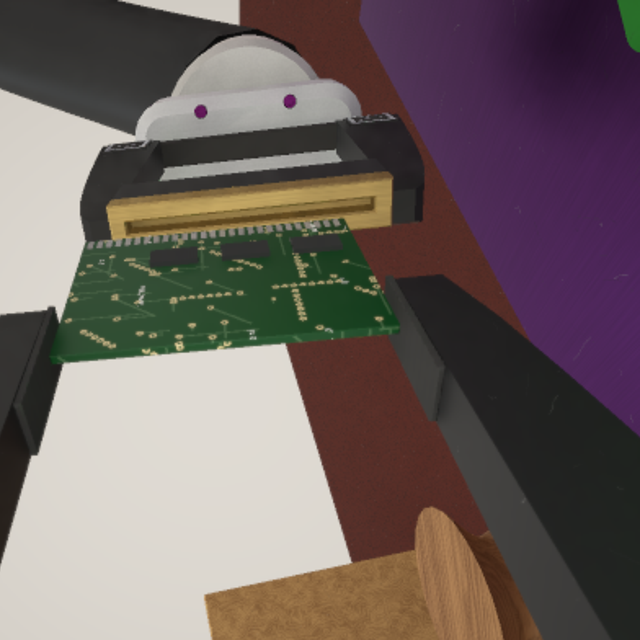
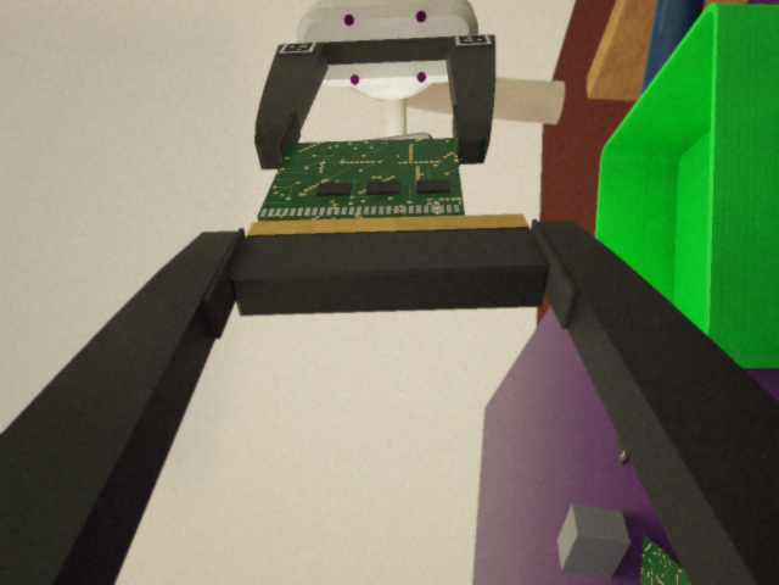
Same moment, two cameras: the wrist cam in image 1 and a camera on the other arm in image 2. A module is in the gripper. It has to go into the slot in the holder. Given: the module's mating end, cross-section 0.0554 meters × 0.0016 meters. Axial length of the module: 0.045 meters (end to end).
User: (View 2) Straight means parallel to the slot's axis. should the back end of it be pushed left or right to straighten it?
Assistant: left
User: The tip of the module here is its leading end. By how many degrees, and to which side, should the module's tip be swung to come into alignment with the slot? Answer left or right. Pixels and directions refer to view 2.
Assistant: 3 degrees, right
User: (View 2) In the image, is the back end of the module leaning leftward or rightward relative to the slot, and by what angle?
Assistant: Rightward, 3°
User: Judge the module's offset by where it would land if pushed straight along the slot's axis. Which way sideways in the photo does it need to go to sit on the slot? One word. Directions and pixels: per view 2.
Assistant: right
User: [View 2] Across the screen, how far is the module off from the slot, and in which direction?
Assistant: 7 mm to the left
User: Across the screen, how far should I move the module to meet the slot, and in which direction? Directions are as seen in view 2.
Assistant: 7 mm to the right
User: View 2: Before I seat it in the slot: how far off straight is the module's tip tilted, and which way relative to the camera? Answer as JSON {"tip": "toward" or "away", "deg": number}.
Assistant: {"tip": "away", "deg": 7}
